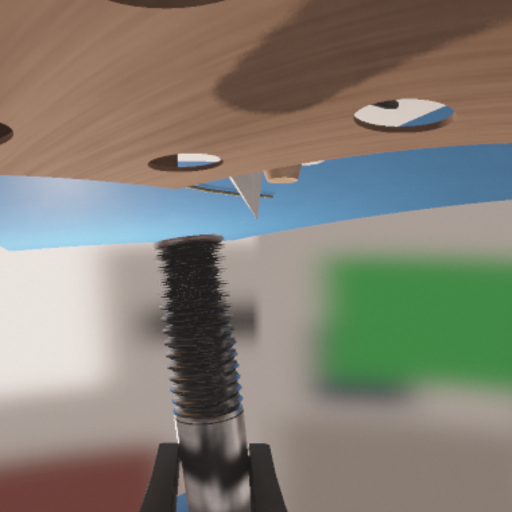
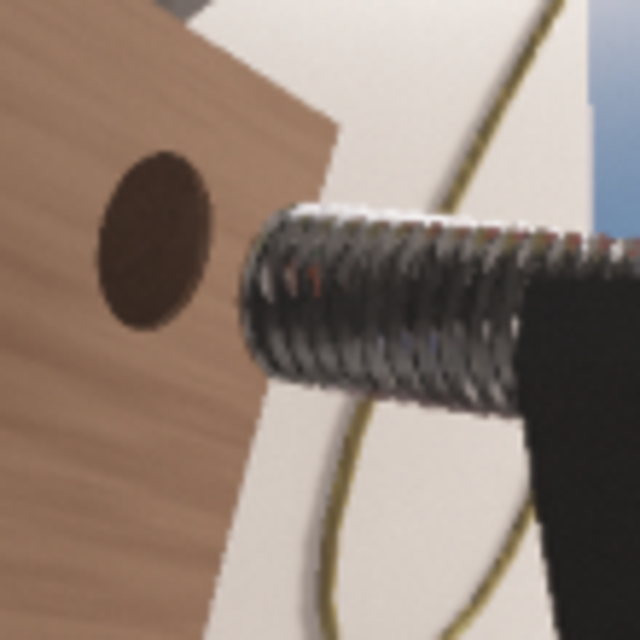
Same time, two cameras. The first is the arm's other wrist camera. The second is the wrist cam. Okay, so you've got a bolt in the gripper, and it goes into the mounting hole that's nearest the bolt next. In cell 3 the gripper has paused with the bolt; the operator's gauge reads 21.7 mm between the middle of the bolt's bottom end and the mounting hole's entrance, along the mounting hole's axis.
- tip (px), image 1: (187, 239)
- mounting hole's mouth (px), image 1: (185, 163)
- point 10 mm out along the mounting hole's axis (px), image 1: (187, 198)
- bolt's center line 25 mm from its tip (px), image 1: (198, 332)
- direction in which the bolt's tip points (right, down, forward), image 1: [-0.12, -0.98, -0.17]
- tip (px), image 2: (290, 292)
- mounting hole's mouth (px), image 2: (156, 242)
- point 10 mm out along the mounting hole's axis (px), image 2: (224, 256)
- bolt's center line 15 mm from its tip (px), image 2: (403, 308)
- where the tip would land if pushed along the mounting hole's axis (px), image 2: (138, 259)
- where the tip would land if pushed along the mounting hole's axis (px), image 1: (184, 160)
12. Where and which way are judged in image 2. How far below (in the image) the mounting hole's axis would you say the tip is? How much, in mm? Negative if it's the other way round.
2.3
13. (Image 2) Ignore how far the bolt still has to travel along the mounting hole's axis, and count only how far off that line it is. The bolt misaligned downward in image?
Yes
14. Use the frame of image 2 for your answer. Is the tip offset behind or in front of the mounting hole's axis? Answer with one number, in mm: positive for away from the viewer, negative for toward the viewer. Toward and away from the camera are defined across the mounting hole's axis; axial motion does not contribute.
-2.6
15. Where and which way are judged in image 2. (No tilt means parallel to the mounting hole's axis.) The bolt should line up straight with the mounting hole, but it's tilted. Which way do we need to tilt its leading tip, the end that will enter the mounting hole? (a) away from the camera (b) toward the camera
b
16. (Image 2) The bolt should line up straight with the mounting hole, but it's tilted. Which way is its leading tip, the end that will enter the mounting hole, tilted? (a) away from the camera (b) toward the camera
a
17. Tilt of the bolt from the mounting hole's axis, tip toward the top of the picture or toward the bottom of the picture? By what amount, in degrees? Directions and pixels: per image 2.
down, 3 degrees
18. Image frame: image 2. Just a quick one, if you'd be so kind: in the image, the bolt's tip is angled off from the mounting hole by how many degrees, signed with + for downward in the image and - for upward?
+3°
